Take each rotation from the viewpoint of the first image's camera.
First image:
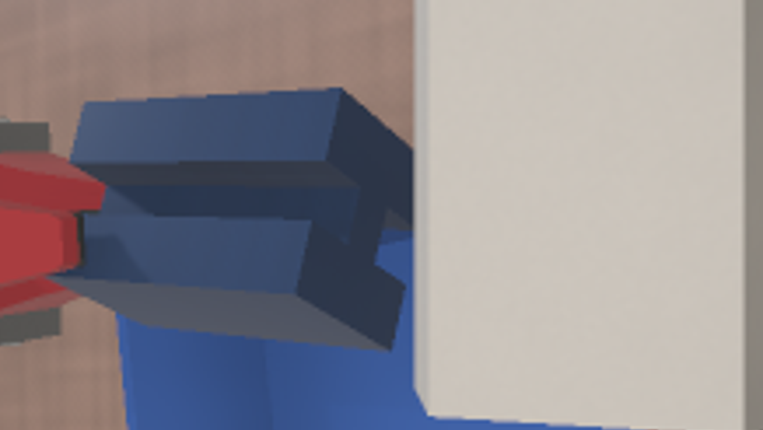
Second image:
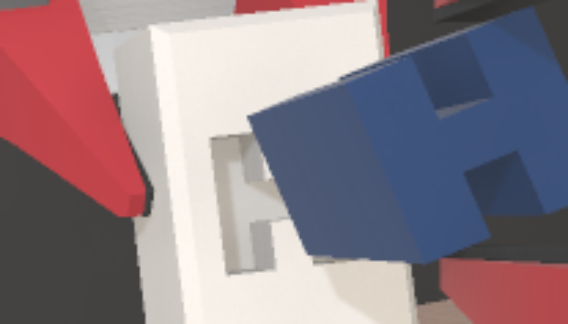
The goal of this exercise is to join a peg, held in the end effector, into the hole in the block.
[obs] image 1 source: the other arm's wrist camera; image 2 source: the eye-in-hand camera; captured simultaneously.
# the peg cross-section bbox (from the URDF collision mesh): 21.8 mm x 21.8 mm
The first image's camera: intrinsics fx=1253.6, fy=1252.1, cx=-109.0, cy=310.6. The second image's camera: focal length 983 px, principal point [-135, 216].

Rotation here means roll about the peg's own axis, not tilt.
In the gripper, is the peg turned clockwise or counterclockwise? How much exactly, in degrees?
Clockwise, 22 degrees
